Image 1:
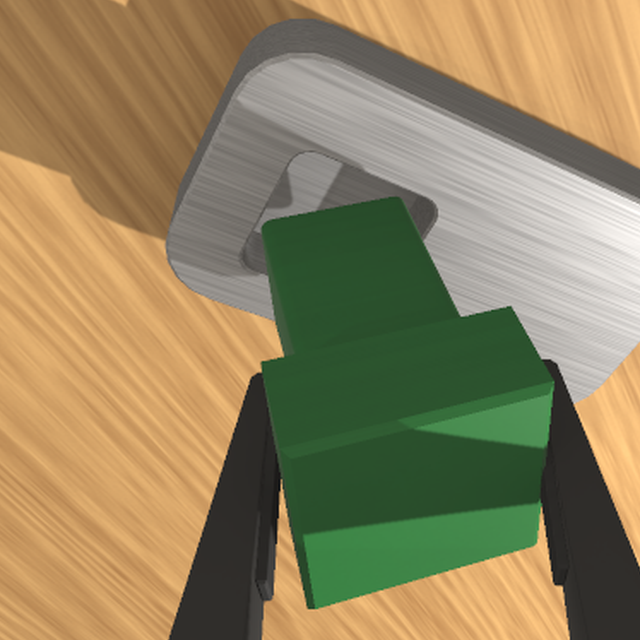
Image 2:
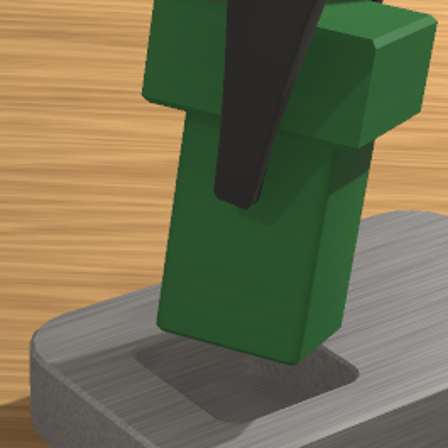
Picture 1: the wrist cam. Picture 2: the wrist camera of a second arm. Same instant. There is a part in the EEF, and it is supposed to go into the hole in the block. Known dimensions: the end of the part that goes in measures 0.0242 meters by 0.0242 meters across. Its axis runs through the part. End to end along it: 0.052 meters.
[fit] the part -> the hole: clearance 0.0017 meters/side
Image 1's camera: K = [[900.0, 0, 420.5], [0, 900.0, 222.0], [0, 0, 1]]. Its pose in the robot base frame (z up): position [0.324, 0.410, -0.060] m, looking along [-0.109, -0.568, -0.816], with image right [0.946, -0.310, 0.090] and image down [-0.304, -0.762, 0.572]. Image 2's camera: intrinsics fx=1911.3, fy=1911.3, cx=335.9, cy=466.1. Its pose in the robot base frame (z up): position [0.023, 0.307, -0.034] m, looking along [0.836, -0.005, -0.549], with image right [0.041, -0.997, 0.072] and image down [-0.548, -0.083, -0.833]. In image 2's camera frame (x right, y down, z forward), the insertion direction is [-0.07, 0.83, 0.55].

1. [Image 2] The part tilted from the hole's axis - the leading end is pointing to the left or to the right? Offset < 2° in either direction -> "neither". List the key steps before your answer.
Leading end at (250, 328)
30 mm back along its center line: (279, 146)
If it were straight, that would be at (259, 156)
The difference has a component of 19.8 px to the right
At about 6.54 px/mm, that's 19.8 / 6.54 = 3.0 mm
Its tail end leans asin(3.0 / 30) = 6° that way, so its leading end points to the left
Answer: Left
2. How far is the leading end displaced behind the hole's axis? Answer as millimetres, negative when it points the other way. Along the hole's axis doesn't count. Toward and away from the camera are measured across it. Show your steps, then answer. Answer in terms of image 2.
Image 2: leading end at (250, 328), hole at (245, 363)
Image 1: leading end at (337, 262), hole at (338, 236)
Let g be the gap along the axis, d the offset away from image 2's camera, and s the offset to the right in image 2
s ≈ 0.4 mm
In image 2 it looks 5.5 mm out along the axis: 0.86 g + 0.51 d = 5.5
In image 1 it looks -0.2 mm across the axis (right is positive): 0.92 d + 0.39 s = -0.2
Solving: g = 6.6 mm, d = -0.4 mm
Answer: -0.4
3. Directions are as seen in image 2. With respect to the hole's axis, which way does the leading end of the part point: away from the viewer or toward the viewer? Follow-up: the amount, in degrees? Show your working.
If it were straight, the part would be seen about 61° from end-on
It's seen about 71° from end-on
Its tail end leans 71 - 61 = 10° away from the viewer, so its leading end points toward the viewer
Answer: Toward, 10°
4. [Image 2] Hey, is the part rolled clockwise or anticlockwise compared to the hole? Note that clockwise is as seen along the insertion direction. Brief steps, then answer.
Across its leading end, its midline runs from (184, 311) to (316, 346)
Matched to the hole, that would run from (206, 304) to (295, 354)
So it's rolled about 30° anticlockwise
Answer: Anticlockwise
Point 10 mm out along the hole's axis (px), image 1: (338, 271)
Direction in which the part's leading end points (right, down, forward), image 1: [-0.29, -0.57, 0.77]
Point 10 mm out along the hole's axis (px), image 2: (248, 309)
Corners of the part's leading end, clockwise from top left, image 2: (156, 329), (210, 293), (338, 328), (293, 366)
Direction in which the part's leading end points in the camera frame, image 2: [-0.17, 0.91, 0.38]
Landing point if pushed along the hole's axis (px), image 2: (248, 364)
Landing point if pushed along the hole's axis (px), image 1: (336, 239)
